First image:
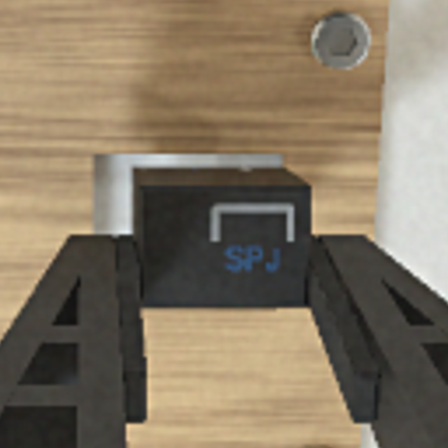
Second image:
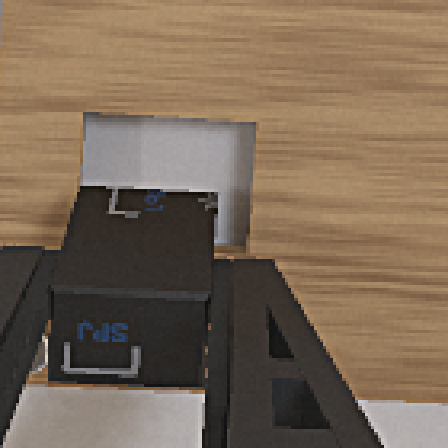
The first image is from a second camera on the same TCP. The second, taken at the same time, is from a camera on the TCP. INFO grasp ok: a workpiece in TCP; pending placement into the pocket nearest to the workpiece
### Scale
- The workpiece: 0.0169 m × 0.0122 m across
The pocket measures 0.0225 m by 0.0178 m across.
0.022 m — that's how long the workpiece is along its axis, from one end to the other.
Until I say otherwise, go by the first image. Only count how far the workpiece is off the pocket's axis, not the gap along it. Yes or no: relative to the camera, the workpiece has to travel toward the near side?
No

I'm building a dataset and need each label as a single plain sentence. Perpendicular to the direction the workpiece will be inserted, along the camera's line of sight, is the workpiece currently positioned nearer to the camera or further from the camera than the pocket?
It is positioned nearer to the camera.

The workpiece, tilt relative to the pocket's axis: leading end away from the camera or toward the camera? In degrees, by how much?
Away, 11°

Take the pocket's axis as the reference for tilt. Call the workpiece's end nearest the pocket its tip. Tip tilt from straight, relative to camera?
11° away from the camera.

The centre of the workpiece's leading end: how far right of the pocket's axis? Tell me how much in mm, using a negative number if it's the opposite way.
2.4

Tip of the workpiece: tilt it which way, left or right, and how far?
3° to the right

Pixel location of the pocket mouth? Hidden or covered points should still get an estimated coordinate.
[186, 226]

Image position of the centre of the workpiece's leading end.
[206, 219]

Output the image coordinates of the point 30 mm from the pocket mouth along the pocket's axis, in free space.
[206, 328]

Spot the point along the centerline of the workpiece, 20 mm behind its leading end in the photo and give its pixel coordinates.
[223, 246]

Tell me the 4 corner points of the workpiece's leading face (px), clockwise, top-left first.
[136, 170], [277, 170], [275, 268], [135, 268]

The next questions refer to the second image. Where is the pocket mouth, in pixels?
[166, 183]

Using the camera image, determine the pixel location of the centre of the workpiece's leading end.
[147, 230]

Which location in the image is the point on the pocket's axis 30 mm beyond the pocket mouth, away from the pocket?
[147, 276]

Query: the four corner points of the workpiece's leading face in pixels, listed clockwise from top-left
[84, 186], [214, 194], [208, 272], [81, 266]

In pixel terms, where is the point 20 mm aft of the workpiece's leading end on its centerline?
[129, 332]

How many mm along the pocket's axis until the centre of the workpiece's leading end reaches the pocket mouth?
7.5 mm

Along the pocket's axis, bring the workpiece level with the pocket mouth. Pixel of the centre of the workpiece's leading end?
[151, 209]

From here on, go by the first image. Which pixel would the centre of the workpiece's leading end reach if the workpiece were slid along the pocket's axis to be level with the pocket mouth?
[201, 198]

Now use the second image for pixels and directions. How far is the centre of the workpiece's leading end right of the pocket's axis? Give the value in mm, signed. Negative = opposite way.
-1.1
